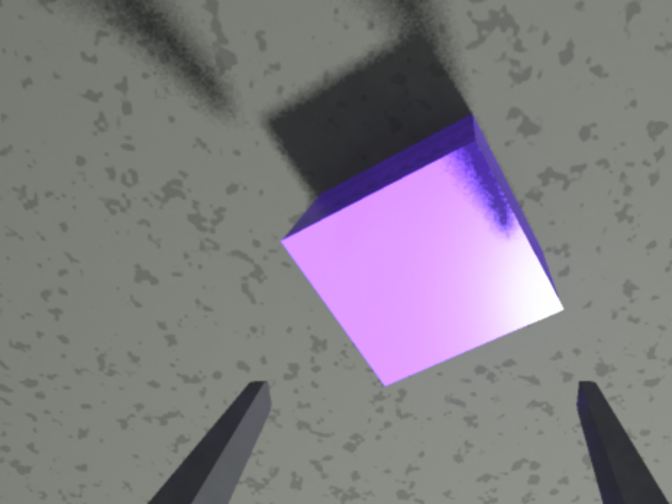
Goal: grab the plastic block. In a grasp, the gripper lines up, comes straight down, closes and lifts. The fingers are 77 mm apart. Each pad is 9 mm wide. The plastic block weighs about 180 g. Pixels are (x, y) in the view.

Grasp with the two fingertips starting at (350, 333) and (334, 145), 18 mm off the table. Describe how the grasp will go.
It slips out as the fingers close.
